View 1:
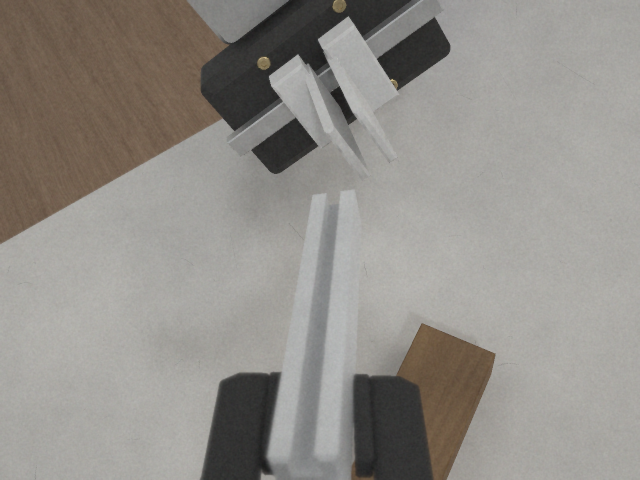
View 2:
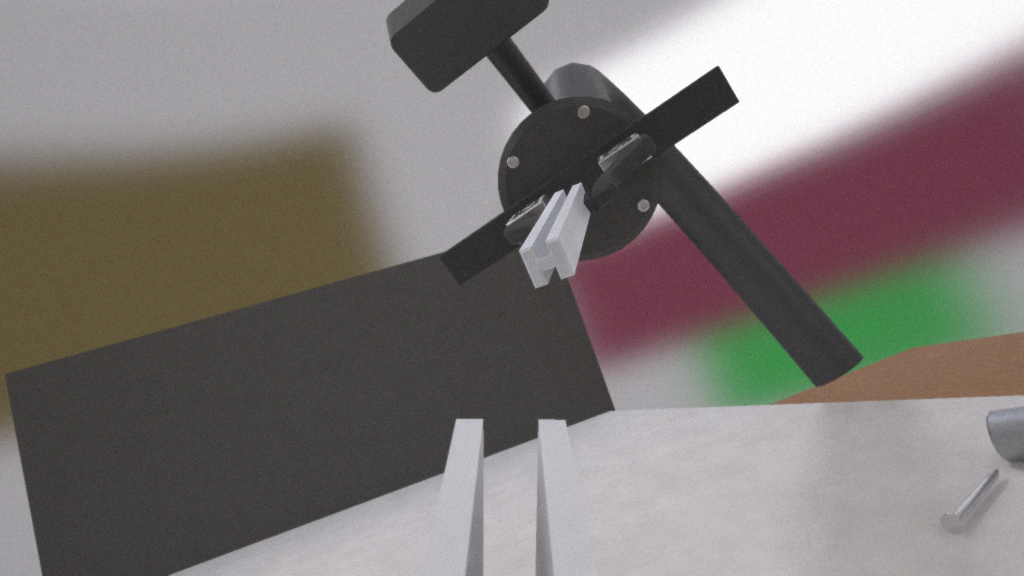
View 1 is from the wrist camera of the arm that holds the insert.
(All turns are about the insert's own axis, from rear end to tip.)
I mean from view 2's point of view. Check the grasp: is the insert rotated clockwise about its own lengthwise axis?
Yes
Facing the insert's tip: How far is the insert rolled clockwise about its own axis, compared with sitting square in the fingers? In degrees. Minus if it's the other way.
12
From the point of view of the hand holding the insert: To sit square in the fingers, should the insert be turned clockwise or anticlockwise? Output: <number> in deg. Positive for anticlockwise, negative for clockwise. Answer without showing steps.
-12
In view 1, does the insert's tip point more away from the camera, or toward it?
Away
